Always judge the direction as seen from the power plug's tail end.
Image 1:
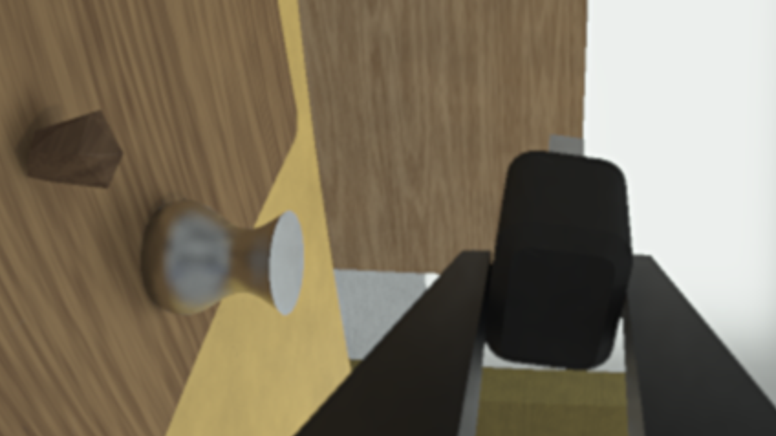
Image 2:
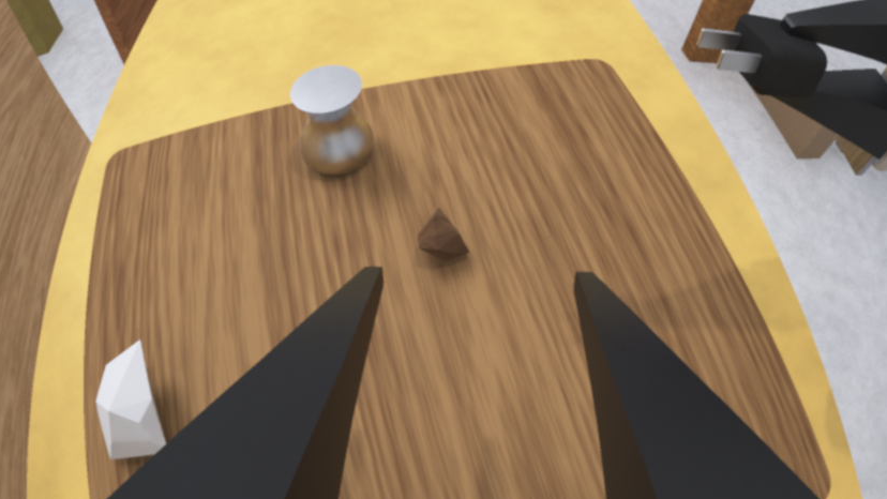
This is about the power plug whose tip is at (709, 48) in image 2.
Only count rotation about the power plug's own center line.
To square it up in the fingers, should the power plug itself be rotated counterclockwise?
yes
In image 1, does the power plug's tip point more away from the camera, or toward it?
away
